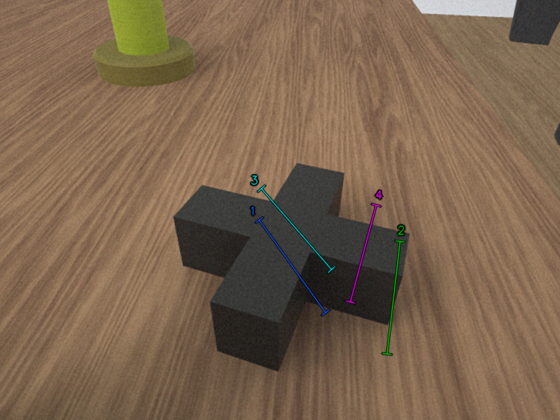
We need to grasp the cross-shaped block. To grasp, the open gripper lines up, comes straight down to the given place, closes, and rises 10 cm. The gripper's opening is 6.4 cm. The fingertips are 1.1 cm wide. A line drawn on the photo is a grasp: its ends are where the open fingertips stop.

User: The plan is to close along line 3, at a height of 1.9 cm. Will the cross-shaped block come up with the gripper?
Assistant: No.
